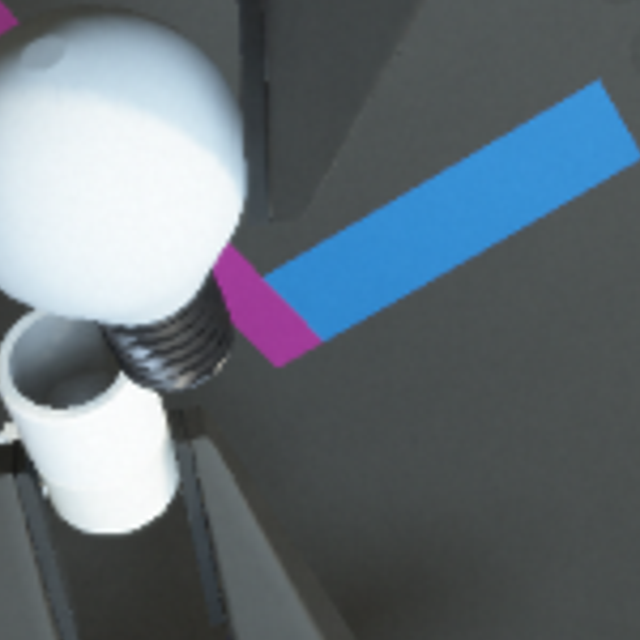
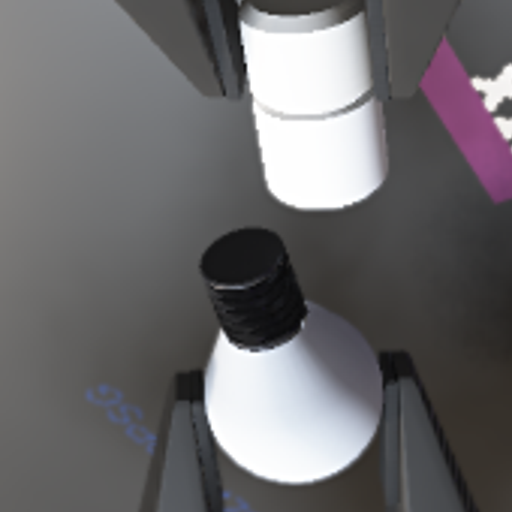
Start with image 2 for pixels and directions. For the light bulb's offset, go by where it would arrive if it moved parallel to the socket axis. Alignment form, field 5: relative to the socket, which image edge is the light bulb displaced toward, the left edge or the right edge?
Left edge

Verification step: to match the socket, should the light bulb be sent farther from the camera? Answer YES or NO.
YES

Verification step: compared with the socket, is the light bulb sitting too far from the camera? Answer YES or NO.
NO

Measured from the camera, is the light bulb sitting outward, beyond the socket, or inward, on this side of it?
Inward

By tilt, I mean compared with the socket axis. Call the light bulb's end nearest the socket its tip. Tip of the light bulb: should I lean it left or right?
Right.

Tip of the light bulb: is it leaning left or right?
Left.

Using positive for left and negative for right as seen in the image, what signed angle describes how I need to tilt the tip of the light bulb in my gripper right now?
-6.1°
